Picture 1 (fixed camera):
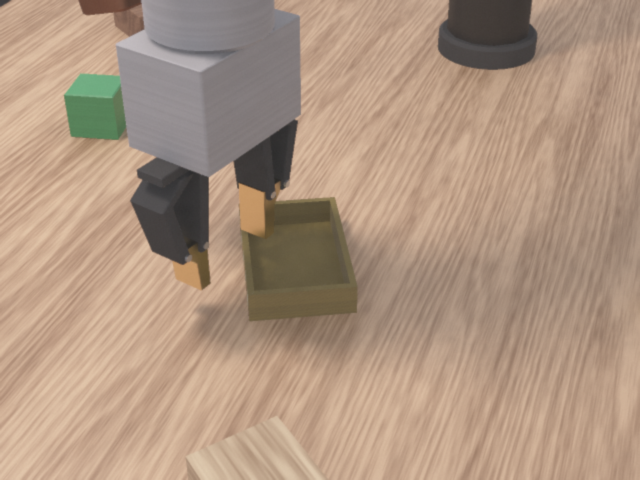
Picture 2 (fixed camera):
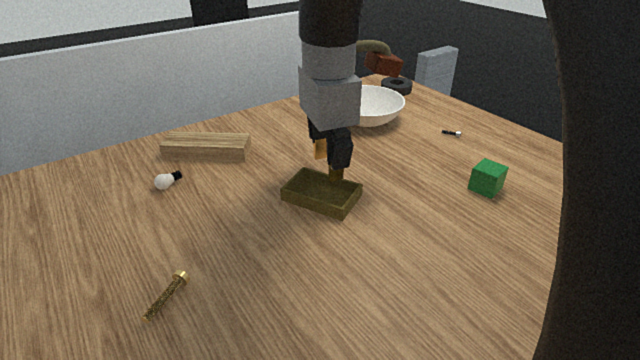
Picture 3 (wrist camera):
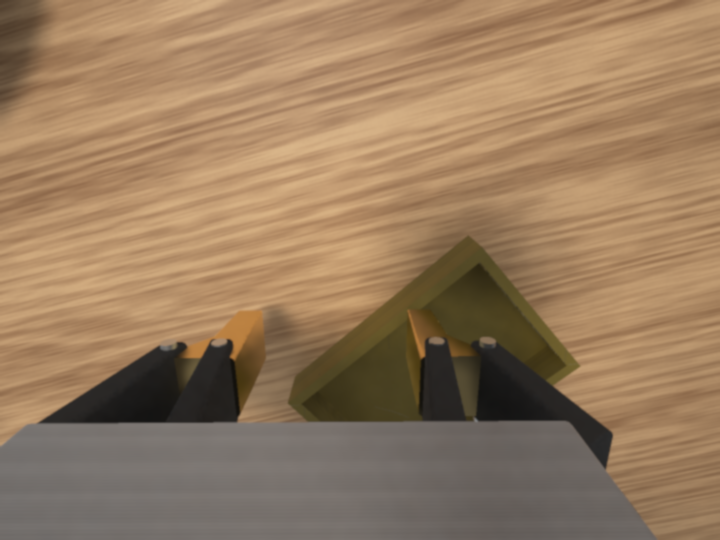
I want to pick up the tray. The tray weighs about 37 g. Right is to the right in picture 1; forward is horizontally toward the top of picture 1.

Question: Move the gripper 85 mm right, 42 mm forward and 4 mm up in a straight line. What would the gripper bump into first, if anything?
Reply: Nothing
